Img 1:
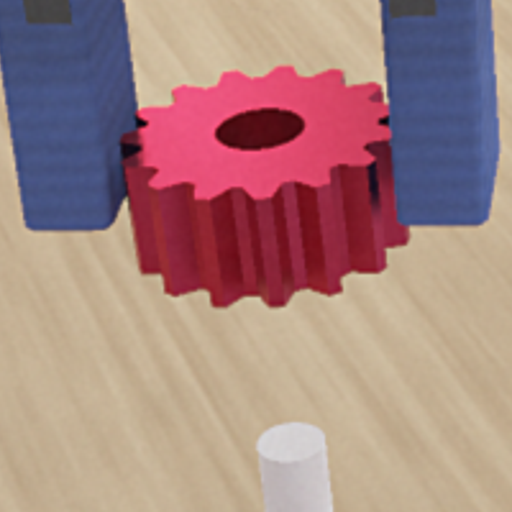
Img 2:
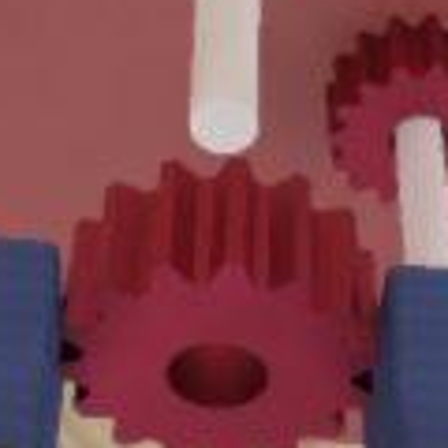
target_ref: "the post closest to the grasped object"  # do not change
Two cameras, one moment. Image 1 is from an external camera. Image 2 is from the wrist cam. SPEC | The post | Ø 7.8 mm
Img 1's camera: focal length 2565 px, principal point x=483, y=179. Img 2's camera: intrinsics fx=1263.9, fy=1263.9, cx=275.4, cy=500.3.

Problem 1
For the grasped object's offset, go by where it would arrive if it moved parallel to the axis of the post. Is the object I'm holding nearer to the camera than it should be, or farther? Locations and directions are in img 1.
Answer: It's farther than it should be.
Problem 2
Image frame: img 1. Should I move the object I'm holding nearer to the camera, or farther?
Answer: I should move it nearer.
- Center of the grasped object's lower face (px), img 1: x=274, y=235
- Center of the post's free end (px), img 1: x=291, y=442
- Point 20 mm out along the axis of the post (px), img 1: x=274, y=292
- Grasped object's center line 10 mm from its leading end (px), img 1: x=263, y=155
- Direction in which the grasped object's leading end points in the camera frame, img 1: [0.07, 0.87, 0.48]
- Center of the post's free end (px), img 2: x=224, y=126
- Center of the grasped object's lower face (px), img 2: x=222, y=273
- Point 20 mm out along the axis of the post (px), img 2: x=220, y=254
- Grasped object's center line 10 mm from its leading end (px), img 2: x=218, y=350
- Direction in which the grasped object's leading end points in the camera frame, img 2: [0.01, -0.84, 0.55]
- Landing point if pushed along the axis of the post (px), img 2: x=226, y=105
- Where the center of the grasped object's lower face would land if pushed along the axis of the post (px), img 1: x=295, y=427
